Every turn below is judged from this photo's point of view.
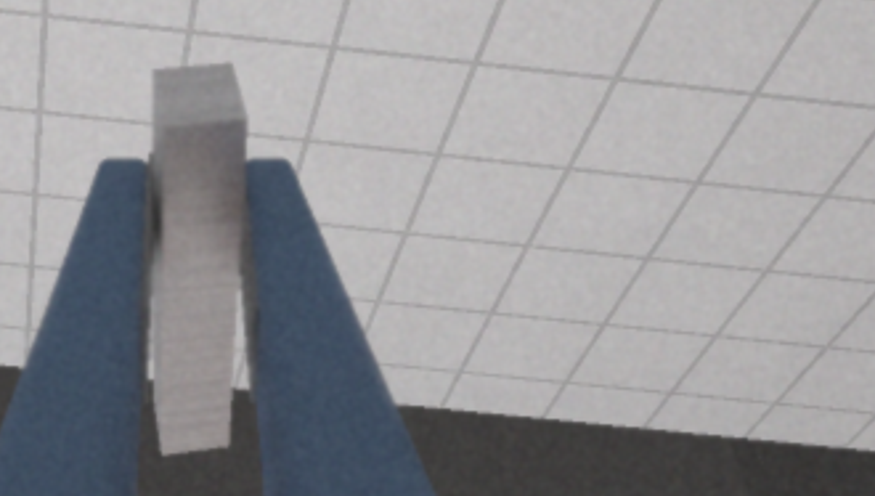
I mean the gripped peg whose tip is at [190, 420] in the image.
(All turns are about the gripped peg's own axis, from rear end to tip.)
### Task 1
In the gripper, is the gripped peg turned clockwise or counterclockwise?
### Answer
counterclockwise
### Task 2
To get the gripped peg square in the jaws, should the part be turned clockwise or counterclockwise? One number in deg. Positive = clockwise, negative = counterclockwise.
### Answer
8
